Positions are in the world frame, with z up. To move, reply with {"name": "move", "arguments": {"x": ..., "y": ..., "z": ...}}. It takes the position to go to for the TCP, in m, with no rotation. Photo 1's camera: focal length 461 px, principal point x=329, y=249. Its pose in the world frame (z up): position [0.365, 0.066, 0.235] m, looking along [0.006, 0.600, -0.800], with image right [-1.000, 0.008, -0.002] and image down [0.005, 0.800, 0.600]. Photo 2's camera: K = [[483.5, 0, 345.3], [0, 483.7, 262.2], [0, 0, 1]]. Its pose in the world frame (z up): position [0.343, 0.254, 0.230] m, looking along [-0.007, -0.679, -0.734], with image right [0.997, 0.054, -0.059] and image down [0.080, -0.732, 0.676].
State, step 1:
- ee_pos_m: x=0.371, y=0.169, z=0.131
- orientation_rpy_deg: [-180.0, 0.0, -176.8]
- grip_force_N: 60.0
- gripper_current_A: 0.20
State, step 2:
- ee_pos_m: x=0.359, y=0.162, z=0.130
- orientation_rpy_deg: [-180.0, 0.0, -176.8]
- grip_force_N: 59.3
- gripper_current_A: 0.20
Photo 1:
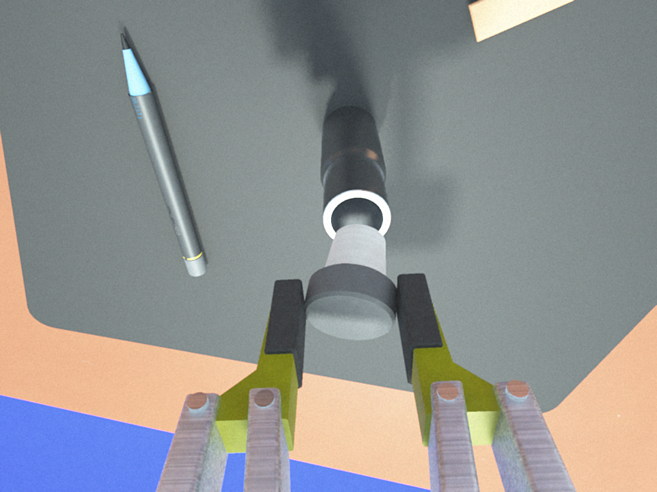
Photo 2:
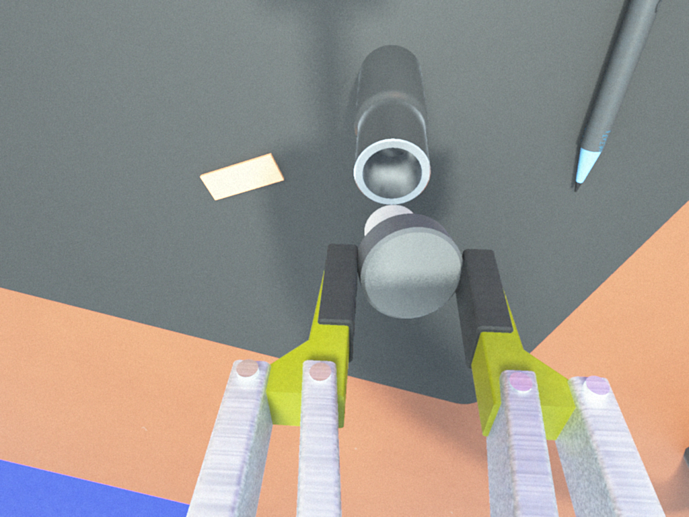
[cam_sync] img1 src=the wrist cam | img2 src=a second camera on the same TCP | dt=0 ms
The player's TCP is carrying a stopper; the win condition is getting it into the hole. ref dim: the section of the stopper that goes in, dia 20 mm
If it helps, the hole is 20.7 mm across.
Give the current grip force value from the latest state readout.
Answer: 59.3 N

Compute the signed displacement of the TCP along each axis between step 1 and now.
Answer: x=-0.012, y=-0.007, z=-0.001

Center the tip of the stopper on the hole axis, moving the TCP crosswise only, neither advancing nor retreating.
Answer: {"name": "move", "arguments": {"x": 0.359, "y": 0.168, "z": 0.130}}
